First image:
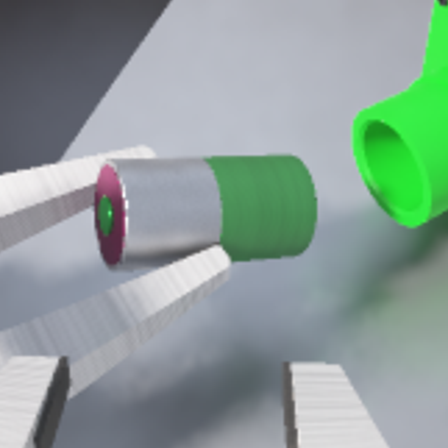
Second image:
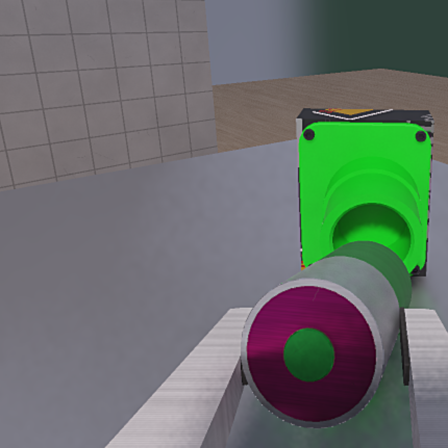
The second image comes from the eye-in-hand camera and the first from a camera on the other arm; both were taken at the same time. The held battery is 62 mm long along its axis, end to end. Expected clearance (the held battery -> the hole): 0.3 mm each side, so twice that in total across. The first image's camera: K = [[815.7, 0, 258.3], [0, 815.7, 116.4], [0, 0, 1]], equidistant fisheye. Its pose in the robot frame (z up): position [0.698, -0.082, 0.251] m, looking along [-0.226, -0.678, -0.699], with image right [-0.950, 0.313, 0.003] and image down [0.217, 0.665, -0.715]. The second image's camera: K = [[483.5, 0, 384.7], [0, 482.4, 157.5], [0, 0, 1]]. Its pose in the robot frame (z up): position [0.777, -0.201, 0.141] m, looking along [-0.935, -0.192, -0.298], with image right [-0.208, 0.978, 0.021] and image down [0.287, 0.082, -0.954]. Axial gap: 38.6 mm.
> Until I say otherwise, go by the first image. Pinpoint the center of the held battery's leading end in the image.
(291, 205)

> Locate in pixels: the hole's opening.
(389, 168)

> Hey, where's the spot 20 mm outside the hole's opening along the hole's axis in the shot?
(342, 191)

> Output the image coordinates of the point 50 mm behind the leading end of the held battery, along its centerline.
(144, 213)

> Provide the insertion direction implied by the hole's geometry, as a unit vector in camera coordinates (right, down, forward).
[0.85, -0.36, 0.37]

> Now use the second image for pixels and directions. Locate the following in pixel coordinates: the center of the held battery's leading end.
(364, 288)

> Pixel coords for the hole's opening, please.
(371, 242)

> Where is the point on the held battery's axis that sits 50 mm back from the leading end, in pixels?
(323, 336)

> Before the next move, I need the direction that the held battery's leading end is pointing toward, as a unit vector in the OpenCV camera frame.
[0.15, 0.03, 0.99]

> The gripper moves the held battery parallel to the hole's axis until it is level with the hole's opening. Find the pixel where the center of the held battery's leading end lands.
(366, 237)

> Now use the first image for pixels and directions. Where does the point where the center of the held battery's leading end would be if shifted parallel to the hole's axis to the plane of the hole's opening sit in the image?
(386, 159)

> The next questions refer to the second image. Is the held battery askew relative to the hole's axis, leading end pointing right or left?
right

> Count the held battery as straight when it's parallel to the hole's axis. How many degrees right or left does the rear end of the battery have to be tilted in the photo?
10.6° right.

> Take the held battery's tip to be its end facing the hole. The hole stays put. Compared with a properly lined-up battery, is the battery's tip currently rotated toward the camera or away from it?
The tip is rotated 18.8° away from the camera.

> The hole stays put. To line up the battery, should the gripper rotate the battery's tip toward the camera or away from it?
Rotate the tip 18.8° toward the camera.

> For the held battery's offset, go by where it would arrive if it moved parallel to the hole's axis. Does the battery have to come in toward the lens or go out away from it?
out

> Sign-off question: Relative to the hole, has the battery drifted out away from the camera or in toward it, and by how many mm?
In toward the camera, 2.3 mm

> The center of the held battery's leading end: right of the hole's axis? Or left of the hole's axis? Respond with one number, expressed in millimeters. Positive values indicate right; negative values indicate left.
-2.3

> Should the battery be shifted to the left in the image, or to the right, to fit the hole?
It should be shifted to the right.
